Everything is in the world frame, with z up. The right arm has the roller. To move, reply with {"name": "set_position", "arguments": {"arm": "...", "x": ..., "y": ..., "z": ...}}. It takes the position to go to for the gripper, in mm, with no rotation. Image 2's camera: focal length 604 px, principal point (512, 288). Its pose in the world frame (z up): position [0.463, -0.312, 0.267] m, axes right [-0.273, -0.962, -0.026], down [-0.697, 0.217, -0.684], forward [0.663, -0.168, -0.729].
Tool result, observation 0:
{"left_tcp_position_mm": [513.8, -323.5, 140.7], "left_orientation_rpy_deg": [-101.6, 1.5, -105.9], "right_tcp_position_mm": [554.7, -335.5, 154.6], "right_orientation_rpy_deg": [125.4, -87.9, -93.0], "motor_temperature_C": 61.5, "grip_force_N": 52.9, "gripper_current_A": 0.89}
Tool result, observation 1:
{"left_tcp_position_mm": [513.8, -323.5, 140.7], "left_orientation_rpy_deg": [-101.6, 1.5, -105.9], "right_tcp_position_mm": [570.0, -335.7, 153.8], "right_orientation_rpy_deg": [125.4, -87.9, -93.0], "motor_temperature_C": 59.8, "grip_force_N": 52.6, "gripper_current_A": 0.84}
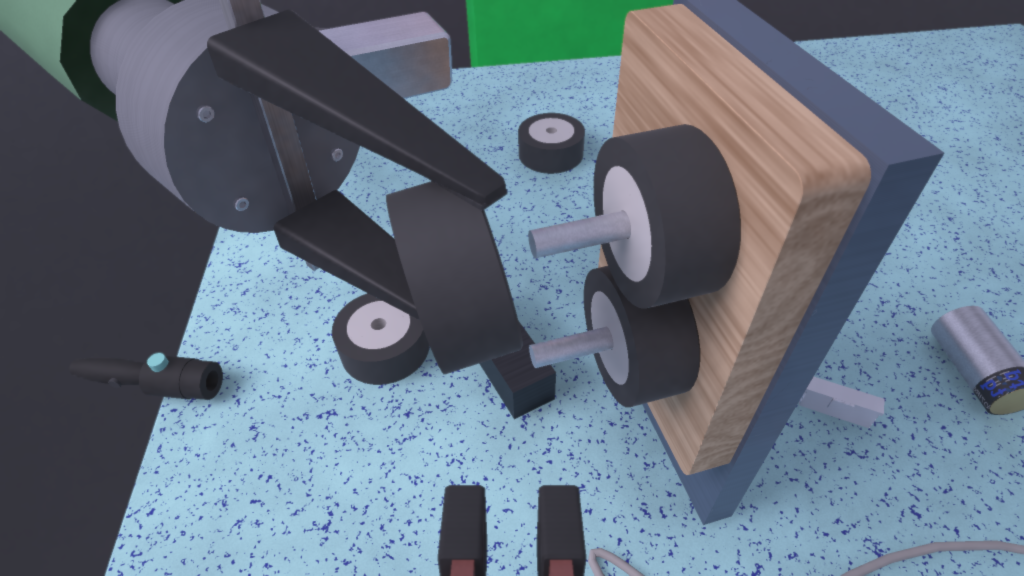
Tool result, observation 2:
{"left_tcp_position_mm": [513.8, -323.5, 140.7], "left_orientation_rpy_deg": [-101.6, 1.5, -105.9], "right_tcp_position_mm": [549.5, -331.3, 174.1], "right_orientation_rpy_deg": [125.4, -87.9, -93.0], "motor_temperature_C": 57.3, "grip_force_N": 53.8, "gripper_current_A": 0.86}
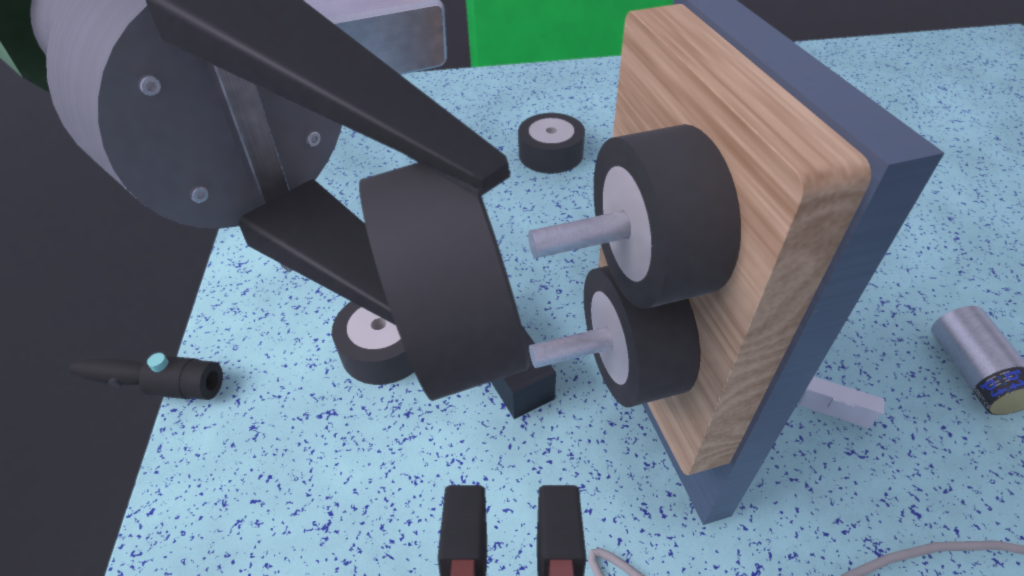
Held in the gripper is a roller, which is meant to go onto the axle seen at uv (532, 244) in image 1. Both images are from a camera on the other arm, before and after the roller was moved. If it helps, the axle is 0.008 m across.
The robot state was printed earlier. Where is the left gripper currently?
[513.8, -323.5, 140.7]

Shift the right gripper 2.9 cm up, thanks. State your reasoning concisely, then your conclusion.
Now at [549.5, -331.3, 174.1]
Move by [0.0, 0.0, 29.0]
x: 549.5 + 0.0 = 549.5
y: -331.3 + 0.0 = -331.3
z: 174.1 + 29.0 = 203.1
Answer: {"name": "set_position", "arguments": {"arm": "right", "x": 549.5, "y": -331.3, "z": 203.1}}

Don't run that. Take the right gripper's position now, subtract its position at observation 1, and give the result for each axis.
[-20.5, 4.4, 20.3]
